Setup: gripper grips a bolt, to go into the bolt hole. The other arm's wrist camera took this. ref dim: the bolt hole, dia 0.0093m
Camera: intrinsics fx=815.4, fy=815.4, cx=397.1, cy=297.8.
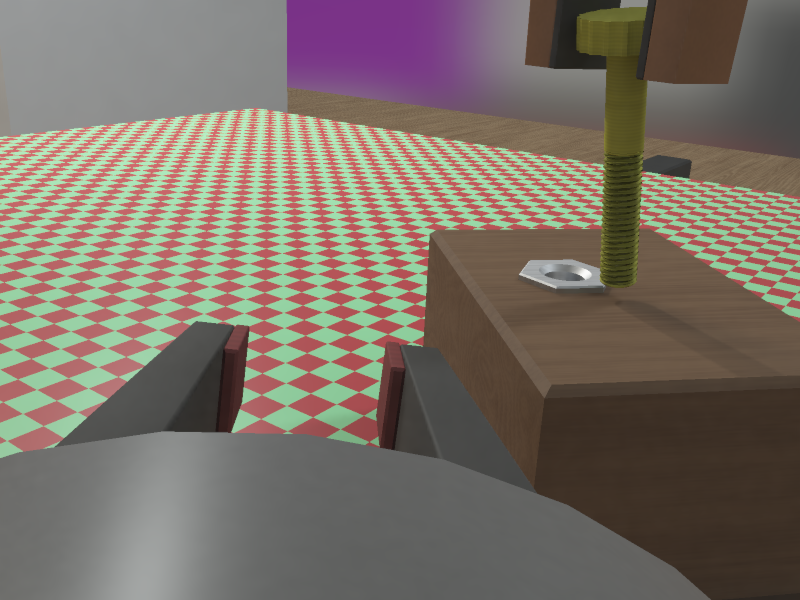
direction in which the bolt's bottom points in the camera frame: [0.08, 0.90, 0.44]

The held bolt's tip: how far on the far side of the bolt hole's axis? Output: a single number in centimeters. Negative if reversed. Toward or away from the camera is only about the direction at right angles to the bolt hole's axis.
-0.82

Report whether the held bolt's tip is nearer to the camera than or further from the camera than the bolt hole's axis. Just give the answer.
nearer
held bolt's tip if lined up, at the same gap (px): (566, 263)
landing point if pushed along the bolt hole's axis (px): (616, 290)
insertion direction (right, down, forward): [-0.04, 0.93, 0.35]
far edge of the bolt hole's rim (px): (566, 266)
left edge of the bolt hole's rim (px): (544, 269)
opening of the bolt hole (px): (565, 272)

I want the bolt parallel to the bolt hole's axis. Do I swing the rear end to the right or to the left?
right
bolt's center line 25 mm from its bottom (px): (622, 168)

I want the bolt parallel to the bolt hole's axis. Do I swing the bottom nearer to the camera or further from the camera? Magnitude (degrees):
nearer, 6.8°

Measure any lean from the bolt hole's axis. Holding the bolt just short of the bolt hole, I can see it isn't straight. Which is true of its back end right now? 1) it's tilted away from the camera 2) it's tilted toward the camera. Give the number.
2
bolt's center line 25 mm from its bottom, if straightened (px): (634, 165)
